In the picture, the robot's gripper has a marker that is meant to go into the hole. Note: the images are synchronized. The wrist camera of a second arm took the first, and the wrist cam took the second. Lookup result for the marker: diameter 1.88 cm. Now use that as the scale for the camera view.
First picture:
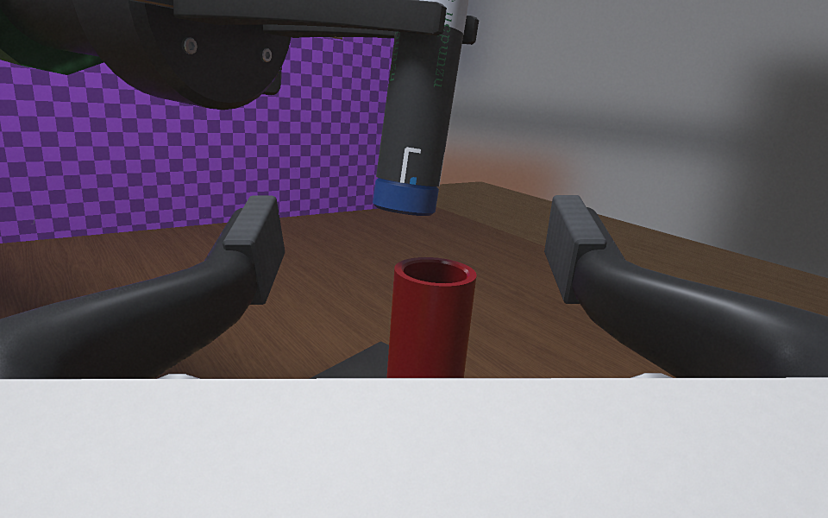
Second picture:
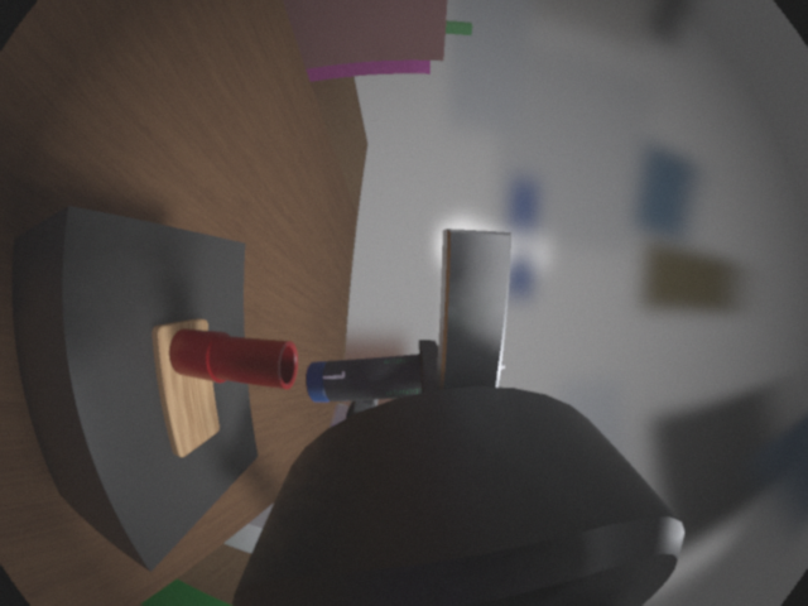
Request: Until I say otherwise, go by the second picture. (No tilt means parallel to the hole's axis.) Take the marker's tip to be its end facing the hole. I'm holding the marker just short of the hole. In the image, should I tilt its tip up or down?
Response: Up
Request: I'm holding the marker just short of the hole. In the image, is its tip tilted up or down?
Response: Down
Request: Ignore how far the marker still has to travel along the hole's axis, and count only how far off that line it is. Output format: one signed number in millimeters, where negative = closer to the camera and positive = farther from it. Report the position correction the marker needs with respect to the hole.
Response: 9
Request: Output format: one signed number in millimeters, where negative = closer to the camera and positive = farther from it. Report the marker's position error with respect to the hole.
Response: -9
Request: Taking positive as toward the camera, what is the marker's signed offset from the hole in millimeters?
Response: +9 mm
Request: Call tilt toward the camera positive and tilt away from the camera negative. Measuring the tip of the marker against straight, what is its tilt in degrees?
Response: -3.0°
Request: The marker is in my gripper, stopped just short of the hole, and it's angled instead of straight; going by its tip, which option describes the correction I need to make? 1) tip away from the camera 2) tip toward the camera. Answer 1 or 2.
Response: 2
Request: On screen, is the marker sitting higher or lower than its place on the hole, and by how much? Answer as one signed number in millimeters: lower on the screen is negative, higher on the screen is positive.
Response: -7 mm
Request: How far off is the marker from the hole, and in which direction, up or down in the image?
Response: 7 mm down
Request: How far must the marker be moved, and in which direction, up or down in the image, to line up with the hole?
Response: 7 mm up
